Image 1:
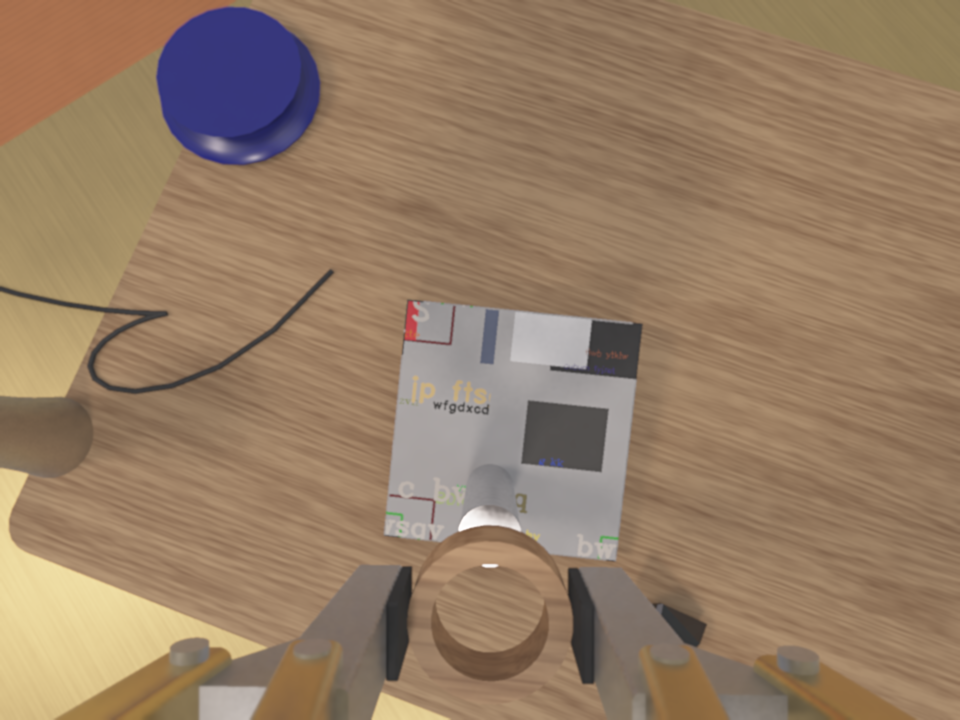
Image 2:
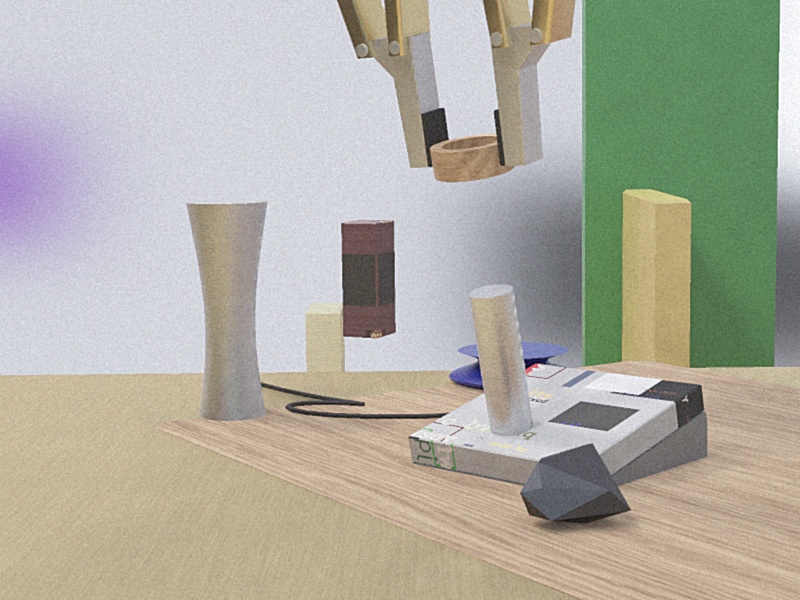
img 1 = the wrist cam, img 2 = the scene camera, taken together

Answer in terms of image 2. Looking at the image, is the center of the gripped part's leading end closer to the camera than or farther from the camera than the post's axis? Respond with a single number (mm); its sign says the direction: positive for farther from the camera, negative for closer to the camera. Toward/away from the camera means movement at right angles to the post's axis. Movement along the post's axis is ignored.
+1.1
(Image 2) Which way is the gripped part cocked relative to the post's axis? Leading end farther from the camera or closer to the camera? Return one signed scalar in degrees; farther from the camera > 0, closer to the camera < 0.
0
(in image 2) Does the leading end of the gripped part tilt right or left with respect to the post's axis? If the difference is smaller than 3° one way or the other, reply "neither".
neither
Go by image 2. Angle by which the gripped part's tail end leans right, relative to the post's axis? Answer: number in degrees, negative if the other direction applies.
0
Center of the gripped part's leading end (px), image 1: (489, 598)
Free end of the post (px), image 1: (489, 535)
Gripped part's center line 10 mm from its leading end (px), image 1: (489, 621)
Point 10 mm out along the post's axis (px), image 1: (489, 548)
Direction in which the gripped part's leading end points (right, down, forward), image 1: [0.03, -0.04, 1.00]
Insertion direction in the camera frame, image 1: [0.03, -0.04, 1.00]
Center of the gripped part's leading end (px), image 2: (474, 172)
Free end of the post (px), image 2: (490, 291)
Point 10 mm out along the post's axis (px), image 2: (486, 264)
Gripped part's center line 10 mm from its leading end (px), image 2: (470, 144)
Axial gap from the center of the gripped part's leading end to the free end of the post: 43.8 mm
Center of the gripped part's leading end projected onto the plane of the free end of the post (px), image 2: (492, 290)
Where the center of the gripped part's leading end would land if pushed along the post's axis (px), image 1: (489, 530)
